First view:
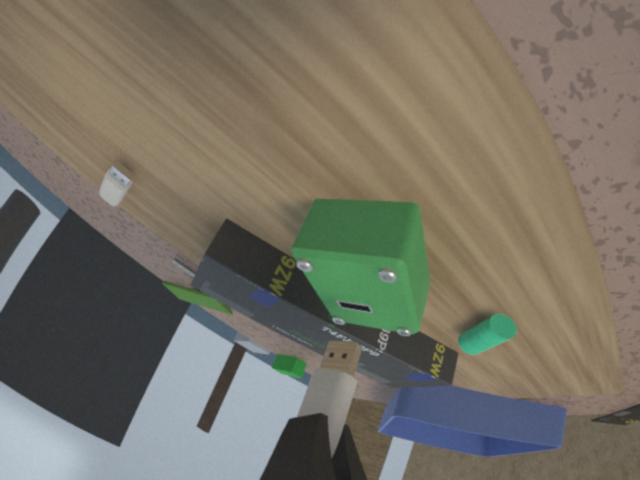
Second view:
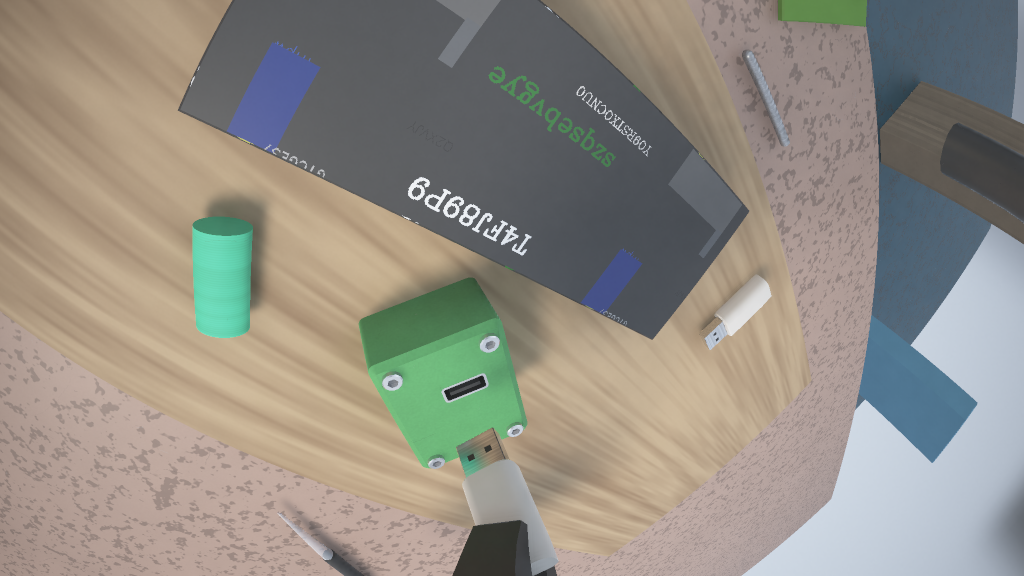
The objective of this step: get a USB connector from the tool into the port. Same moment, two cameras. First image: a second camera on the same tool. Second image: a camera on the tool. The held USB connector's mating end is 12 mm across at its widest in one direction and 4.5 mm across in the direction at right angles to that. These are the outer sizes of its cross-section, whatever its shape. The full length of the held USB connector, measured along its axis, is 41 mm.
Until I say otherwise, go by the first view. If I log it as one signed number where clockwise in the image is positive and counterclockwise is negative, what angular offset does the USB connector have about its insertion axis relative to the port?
-15°

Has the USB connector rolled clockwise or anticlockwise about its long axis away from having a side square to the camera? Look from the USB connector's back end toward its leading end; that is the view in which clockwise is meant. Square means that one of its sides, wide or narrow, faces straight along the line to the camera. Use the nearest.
Anticlockwise

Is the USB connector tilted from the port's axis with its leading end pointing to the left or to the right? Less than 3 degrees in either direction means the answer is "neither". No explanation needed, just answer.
neither

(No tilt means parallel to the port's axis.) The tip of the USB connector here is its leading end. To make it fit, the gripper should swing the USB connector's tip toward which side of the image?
Right

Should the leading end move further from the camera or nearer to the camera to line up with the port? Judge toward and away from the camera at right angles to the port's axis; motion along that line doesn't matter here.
Further

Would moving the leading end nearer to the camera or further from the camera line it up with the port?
Further

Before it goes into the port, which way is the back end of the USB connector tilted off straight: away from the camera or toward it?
The back end is tilted 4° toward the camera.

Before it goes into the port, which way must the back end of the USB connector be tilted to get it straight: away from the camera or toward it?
The back end must be tilted 4° away from the camera.

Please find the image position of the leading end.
[345, 343]

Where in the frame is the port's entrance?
[354, 306]

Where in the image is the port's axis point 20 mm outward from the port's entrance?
[338, 354]

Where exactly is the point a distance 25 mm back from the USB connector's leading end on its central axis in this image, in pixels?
[324, 409]

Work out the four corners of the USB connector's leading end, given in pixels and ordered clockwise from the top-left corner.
[328, 340], [357, 341], [362, 347], [334, 345]

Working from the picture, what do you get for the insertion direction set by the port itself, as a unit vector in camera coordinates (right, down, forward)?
[0.34, -0.78, 0.52]

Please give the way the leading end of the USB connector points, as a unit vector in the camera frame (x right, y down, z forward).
[0.31, -0.75, 0.58]

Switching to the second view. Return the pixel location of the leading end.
[477, 440]

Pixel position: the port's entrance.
[465, 388]

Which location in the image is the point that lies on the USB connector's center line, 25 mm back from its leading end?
[506, 516]

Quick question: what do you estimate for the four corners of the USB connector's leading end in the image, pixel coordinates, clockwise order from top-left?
[455, 446], [492, 426], [499, 433], [462, 452]

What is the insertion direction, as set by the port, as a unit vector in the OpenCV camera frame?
[-0.37, -0.51, 0.77]

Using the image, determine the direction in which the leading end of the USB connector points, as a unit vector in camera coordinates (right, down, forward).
[-0.33, -0.57, 0.75]

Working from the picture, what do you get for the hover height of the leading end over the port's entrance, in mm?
16.7 mm

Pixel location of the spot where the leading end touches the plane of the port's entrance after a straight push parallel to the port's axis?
[459, 399]

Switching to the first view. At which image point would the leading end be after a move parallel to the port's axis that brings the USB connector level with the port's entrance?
[359, 303]

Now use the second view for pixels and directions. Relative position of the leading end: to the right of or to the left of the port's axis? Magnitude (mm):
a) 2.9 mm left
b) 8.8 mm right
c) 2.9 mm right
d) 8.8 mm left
a

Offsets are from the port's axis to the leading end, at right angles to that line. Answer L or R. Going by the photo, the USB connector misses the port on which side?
L
